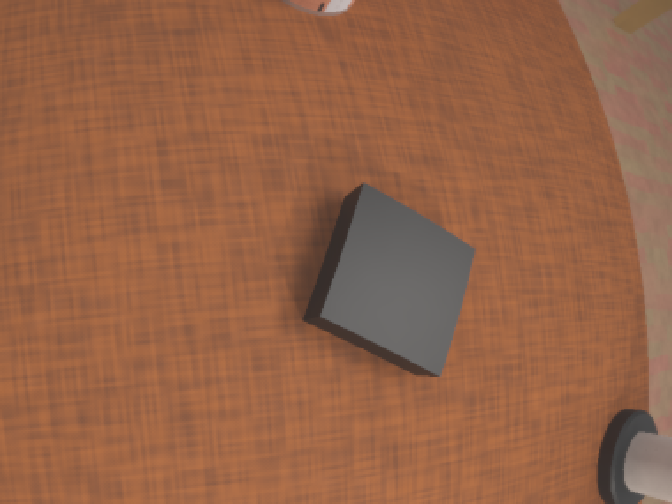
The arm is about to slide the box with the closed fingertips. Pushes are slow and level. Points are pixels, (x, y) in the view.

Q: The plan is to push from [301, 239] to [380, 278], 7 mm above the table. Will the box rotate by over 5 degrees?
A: No.
